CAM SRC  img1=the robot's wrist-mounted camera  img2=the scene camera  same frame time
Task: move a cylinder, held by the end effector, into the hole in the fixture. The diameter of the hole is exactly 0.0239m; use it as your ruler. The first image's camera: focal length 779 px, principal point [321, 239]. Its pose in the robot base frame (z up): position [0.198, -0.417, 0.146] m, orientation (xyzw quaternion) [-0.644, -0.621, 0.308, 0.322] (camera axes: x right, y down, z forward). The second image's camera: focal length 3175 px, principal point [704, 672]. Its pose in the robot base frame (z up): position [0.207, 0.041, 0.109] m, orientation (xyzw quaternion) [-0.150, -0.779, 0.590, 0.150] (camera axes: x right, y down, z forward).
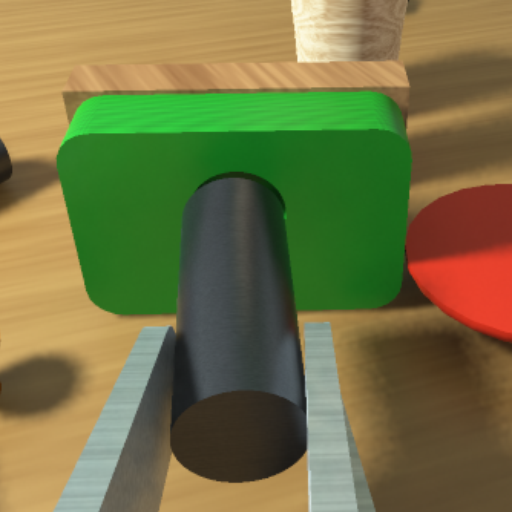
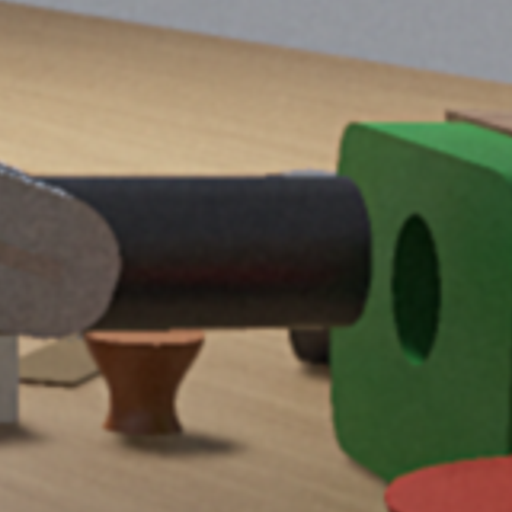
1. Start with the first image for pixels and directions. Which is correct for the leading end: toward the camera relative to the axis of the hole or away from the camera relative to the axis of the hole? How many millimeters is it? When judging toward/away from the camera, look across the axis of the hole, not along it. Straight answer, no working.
5.8 mm toward

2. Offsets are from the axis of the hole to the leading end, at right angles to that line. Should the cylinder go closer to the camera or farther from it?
Farther

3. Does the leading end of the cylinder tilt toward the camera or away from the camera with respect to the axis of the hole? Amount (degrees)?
1° away

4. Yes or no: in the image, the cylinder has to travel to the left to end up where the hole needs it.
No

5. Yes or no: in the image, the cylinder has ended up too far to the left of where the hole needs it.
Yes

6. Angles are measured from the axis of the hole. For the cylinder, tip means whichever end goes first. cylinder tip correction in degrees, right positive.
4

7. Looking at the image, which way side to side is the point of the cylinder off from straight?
Left

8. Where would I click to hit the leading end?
[233, 221]

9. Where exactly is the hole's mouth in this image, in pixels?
[238, 212]

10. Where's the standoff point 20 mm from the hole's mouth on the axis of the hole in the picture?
[233, 262]

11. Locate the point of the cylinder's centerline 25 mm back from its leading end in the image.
[236, 291]

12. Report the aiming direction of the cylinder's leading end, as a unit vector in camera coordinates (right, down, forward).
[-0.11, -0.60, 0.80]

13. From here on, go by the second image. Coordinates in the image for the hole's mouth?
[415, 289]

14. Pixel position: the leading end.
[343, 251]

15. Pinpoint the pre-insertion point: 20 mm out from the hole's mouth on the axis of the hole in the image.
[293, 290]

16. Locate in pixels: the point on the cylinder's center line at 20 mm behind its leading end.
[222, 253]

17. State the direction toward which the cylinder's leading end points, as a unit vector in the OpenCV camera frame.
[0.88, -0.07, 0.48]

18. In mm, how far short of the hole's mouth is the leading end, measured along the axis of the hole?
12.0 mm

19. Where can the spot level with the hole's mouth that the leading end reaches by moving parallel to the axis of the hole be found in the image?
[416, 251]

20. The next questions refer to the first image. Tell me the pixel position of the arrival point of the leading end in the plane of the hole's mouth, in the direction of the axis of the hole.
[236, 192]

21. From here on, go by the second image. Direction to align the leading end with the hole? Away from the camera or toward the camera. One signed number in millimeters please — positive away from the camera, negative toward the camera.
0.8
